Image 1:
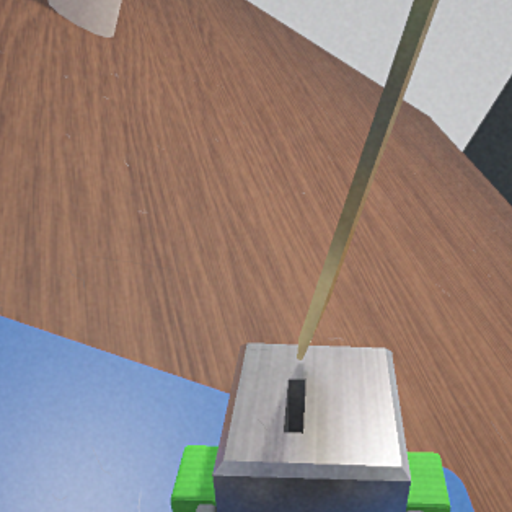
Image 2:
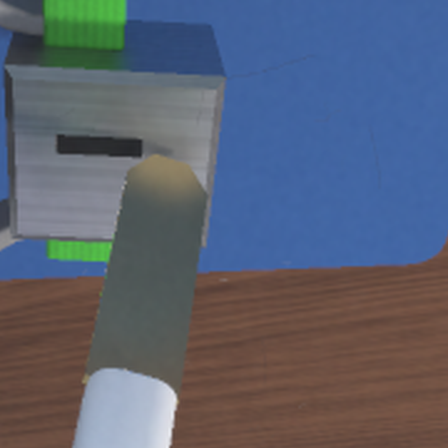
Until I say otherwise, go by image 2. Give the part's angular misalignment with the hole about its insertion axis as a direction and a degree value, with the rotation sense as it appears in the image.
clockwise 12 deg
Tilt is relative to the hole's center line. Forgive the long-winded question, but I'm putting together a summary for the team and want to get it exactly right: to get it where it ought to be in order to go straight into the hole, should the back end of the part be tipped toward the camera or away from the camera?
Toward
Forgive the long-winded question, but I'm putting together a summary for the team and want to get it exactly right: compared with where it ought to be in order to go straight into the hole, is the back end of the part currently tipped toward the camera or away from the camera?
Away
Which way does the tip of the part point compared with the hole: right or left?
Right
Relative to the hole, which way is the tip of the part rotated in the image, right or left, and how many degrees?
Right, 9 degrees
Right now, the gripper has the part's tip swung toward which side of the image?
Right
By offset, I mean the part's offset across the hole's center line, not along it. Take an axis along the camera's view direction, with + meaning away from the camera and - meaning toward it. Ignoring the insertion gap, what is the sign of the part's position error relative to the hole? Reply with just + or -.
+
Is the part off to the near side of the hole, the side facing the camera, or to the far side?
far
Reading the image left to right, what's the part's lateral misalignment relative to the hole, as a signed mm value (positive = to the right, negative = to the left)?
+14 mm
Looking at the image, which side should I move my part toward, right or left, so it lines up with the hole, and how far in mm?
Left, 14 mm
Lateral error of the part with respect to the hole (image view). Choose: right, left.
Right
